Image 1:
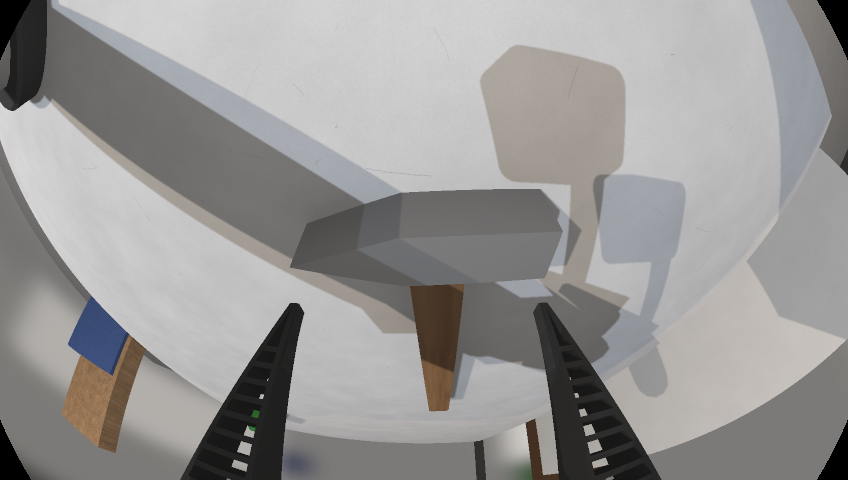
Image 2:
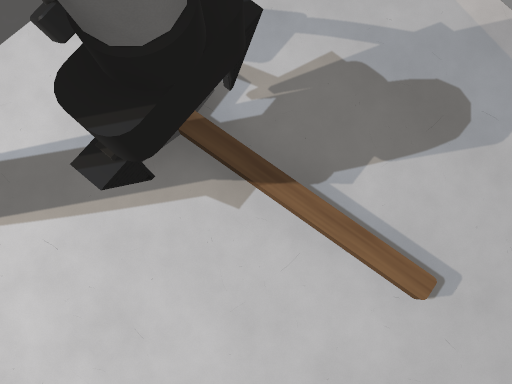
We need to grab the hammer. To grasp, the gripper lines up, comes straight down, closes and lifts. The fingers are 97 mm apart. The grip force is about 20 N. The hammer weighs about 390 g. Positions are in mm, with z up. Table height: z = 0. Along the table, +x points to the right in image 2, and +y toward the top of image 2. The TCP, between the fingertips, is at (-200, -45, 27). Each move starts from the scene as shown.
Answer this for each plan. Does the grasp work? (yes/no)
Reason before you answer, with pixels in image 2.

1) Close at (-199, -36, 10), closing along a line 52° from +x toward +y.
Open fingertips: (158, 168) and (228, 86)
Their height above the table: 10 mm
Way in: clear.
The fingers overlap it by 8 mm from their tips.
Width at the pads: 21 mm
Once gripped, the pads press on it head-on.
Weight: about 390 g
Center of mass: (195, 123), 3 mm horizontally from the middle of where it's gripped
The pads can hold that.
Answer: yes

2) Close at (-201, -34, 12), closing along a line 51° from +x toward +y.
Open fingertips: (155, 164) and (226, 83)
Their height above the table: 12 mm
Way in: clear.
The fingers overlap it by 6 mm from their tips.
Width at the pads: 21 mm
Once gripped, the pads press on it head-on.
Weight: about 390 g
Center of mass: (195, 123), 3 mm horizontally from the middle of where it's gripped
The pads can hold that.
Answer: yes

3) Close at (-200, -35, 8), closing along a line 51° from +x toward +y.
Open fingertips: (156, 167) and (227, 86)
Their height above the table: 8 mm
Way in: clear.
The fingers overlap it by 10 mm from their tips.
Width at the pads: 21 mm
Once gripped, the pads press on it head-on.
Weight: about 390 g
Center of mass: (195, 123), 2 mm horizontally from the middle of where it's gripped
The pads can hold that.
Answer: yes

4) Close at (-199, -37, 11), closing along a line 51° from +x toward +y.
Open fingertips: (157, 168) and (229, 87)
Their height above the table: 11 mm
Way in: clear.
The fingers overlap it by 7 mm from their tips.
Width at the pads: 21 mm
Once gripped, the pads press on it head-on.
Weight: about 390 g
Center of mass: (195, 123), 3 mm horizontally from the middle of where it's gripped
The pads can hold that.
Answer: yes

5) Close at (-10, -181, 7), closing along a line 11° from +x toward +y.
Open fingertips: (359, 306) and (472, 283)
Their height above the table: 7 mm
Way in: clear.
The fingers overlap it by 11 mm from their tips.
They only catch its edge, so the first finger pushes it aside.
Answer: no

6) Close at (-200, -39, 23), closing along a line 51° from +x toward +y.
Open fingertips: (153, 167) and (226, 83)
Their height above the table: 23 mm
Way in: clear.
Between the pads: nothing. They close 5 mm short of it.
Answer: no

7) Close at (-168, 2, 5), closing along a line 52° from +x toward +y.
Open fingertips: (195, 128) and (262, 49)
Their height above the table: 5 mm
Way in: a finger hits the hammer at (190, 121).
Answer: no
